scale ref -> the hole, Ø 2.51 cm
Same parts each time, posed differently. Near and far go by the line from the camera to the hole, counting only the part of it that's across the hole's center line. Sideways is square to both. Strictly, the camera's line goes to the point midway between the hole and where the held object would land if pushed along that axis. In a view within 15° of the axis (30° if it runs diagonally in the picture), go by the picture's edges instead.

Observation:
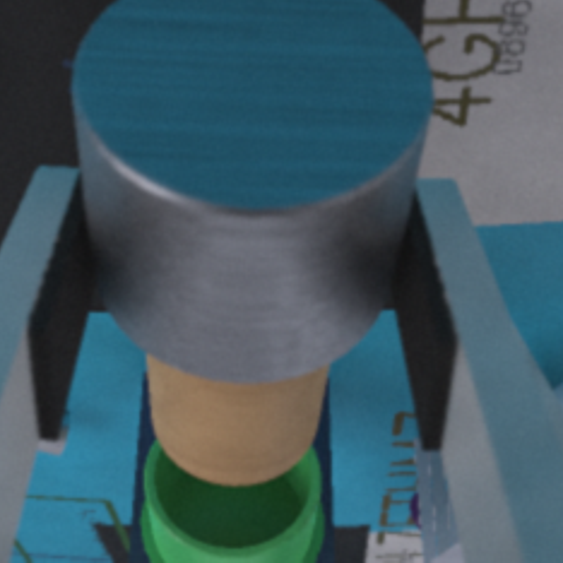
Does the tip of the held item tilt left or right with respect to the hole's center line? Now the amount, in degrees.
left, 1°
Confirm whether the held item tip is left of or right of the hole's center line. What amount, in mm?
right, 0.2 mm
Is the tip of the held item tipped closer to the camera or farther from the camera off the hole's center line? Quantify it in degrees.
closer, 1°
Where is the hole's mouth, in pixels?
(232, 476)
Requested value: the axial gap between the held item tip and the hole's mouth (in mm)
18.3 mm

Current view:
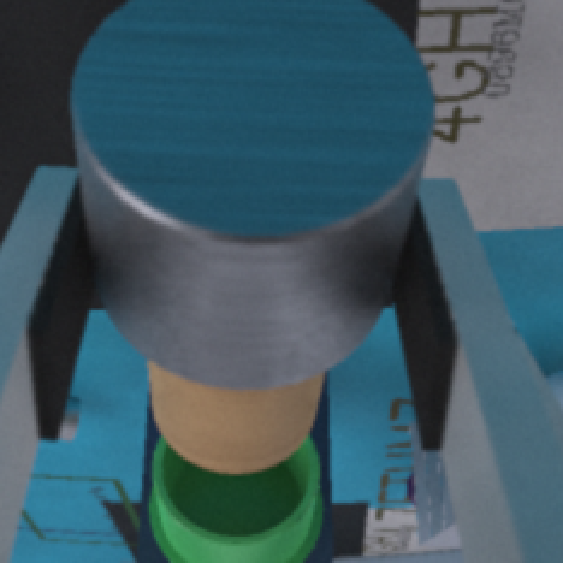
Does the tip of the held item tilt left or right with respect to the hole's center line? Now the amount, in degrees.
left, 1°
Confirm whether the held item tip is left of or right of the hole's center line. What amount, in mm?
left, 0.3 mm
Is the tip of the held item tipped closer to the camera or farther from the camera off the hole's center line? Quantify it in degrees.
0°
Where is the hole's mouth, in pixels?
(236, 468)
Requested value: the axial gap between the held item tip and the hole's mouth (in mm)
26.5 mm

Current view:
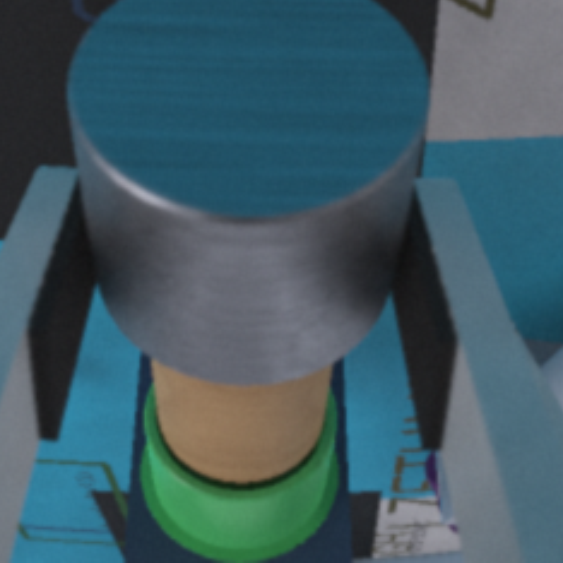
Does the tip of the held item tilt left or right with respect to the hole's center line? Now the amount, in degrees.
0°
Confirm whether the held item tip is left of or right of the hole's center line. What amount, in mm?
0.0 mm
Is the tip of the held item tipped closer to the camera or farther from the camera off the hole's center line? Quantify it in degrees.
0°
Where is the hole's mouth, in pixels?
(240, 414)
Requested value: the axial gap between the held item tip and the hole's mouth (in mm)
0.1 mm

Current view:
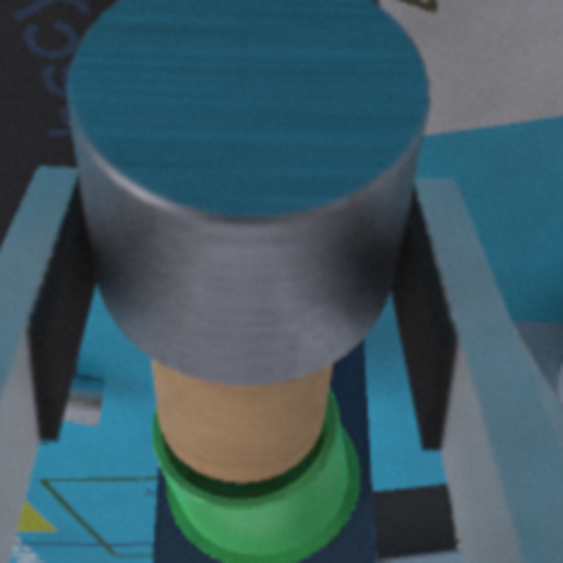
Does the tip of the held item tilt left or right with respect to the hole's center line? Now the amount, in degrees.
left, 8°
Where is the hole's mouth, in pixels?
(243, 423)
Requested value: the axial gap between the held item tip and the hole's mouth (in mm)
3.0 mm

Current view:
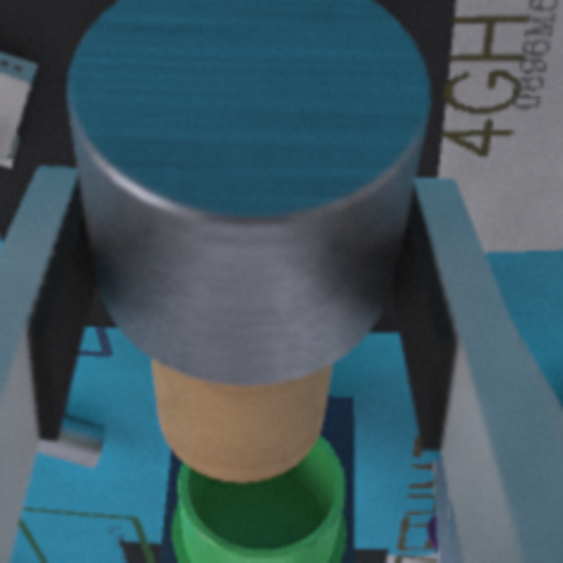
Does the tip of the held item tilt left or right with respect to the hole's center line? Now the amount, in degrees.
0°
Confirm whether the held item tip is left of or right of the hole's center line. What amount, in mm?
left, 3.8 mm
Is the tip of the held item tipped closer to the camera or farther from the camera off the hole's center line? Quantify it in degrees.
farther, 3°
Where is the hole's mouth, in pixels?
(262, 483)
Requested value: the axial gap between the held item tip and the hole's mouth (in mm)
28.3 mm

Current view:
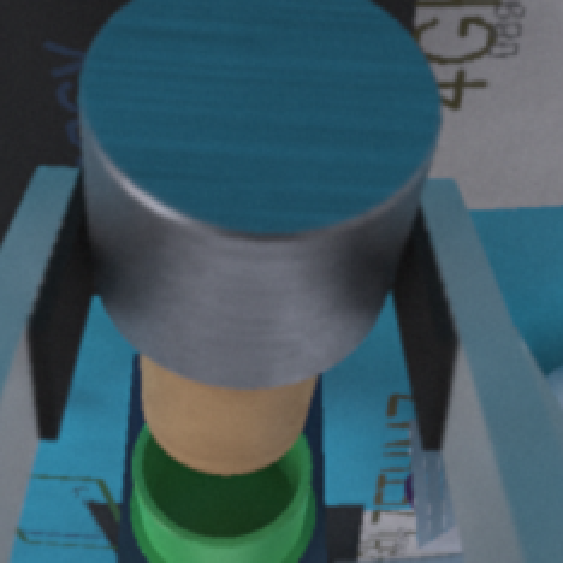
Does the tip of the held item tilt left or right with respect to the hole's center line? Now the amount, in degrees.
left, 3°
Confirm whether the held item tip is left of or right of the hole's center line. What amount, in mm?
right, 0.5 mm
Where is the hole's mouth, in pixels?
(222, 464)
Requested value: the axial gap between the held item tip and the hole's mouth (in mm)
14.2 mm

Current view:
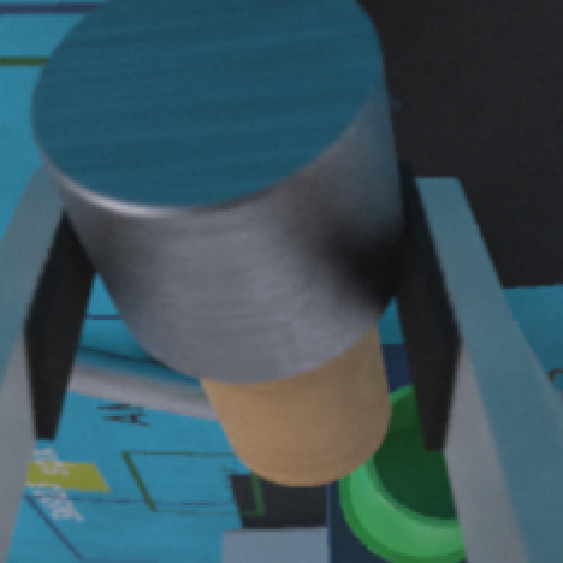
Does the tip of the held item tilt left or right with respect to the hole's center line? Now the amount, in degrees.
right, 14°
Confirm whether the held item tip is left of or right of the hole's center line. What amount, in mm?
left, 21.9 mm
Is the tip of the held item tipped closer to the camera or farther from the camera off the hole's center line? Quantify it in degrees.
closer, 2°
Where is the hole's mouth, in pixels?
(445, 450)
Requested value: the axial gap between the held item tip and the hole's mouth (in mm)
26.1 mm

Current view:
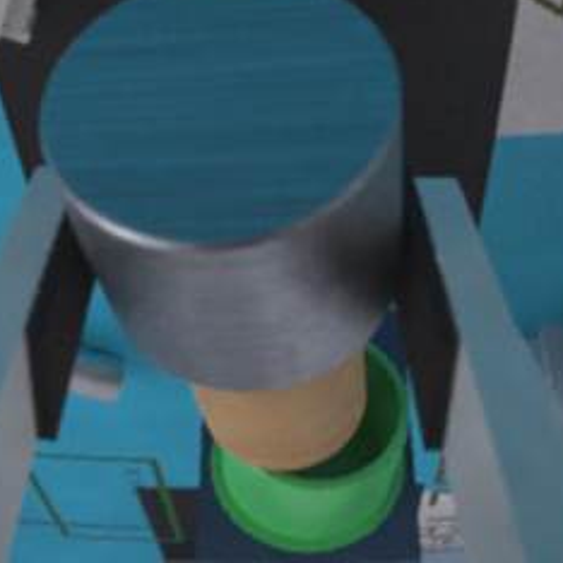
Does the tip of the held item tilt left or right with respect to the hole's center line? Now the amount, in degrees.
right, 7°
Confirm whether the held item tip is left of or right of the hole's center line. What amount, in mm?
left, 4.9 mm
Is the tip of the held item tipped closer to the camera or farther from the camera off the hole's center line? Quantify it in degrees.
farther, 4°
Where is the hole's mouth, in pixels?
(317, 405)
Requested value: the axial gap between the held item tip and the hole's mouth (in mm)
1.6 mm
